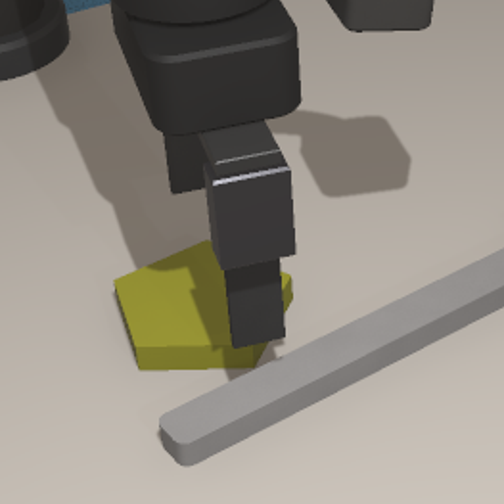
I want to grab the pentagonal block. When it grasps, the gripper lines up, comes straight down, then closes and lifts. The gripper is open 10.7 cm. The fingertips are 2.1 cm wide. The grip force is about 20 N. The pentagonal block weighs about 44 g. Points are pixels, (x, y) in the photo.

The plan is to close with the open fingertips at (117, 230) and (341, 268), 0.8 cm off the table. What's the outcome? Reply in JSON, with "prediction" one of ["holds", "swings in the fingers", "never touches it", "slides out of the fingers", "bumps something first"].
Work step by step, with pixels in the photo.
Way in: clear.
The fingers overlap it by 0.5 cm from their tips.
They meet a corner or a slope.
That's too steep for friction to hold.
Answer: {"prediction": "slides out of the fingers"}
